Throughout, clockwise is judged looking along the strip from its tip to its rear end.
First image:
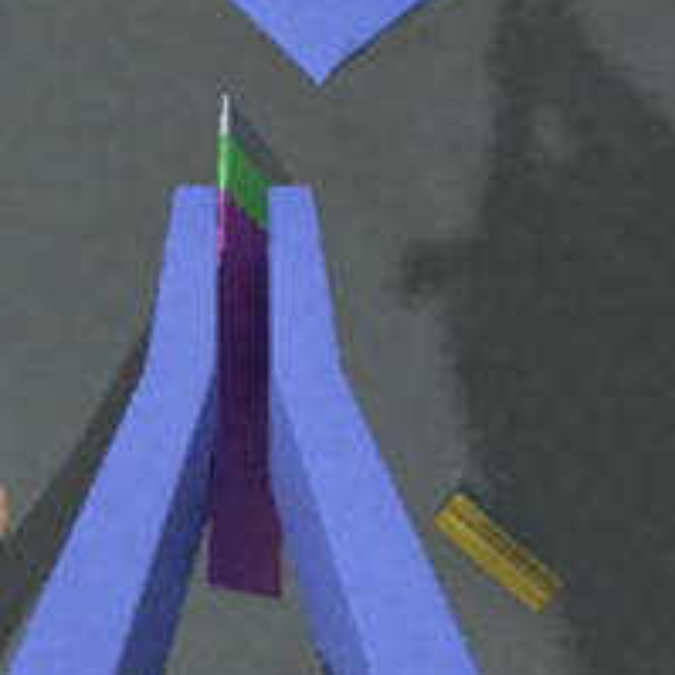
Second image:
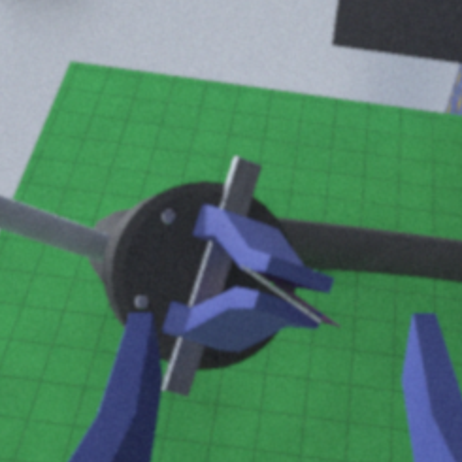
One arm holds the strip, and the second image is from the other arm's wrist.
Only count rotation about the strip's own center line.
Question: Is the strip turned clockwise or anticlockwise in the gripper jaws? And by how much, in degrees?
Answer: Clockwise, 18°
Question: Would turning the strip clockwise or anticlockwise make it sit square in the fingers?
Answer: Anticlockwise
